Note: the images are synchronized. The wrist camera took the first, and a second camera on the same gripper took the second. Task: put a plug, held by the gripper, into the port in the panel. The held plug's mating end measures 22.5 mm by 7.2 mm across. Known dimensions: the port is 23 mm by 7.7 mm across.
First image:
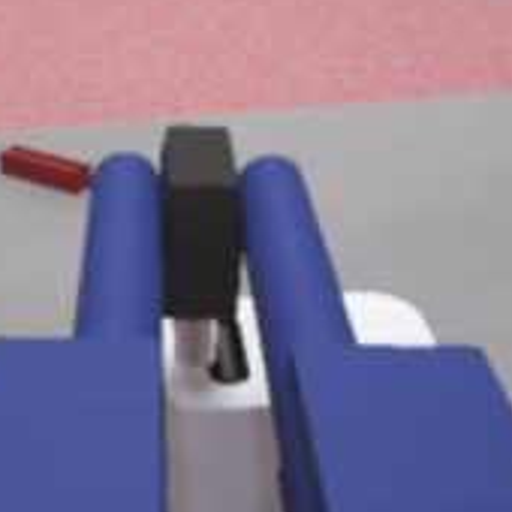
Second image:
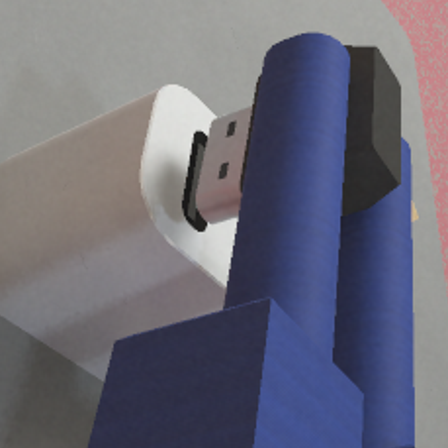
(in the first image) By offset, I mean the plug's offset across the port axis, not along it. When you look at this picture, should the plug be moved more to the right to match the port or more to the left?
right
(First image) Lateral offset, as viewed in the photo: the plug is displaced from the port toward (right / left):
Left
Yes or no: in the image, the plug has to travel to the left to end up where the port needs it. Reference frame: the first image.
No
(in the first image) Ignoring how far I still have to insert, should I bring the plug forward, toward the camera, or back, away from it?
I should bring it back.
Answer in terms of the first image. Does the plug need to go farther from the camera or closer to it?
Farther from the camera, by 7 mm.
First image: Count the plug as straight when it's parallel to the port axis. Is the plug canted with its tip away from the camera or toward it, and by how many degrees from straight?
Tip away from the camera, 2°
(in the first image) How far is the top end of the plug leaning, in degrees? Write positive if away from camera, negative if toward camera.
-2°
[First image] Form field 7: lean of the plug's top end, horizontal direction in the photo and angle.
Right, 4°
